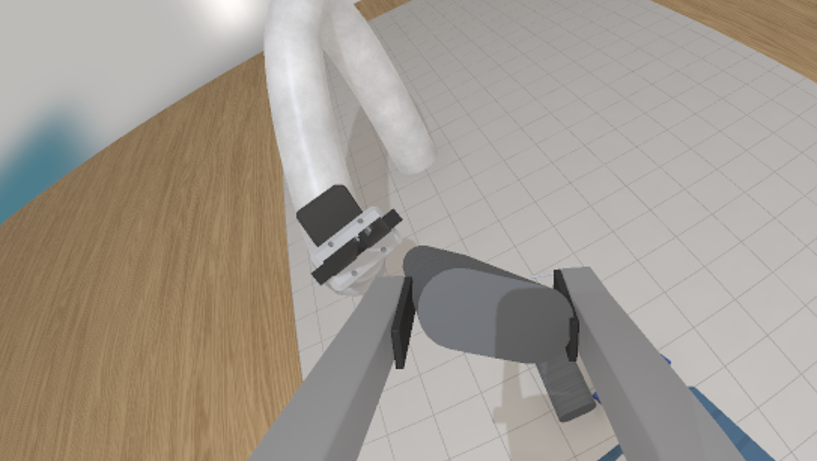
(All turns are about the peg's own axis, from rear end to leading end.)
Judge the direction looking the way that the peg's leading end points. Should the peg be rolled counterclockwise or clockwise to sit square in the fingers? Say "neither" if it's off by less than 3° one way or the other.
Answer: counterclockwise

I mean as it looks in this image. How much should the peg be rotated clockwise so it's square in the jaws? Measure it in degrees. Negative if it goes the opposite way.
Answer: -16.4

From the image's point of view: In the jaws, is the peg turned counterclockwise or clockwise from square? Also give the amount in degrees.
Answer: 16.4° clockwise

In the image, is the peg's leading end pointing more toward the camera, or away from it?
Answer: away
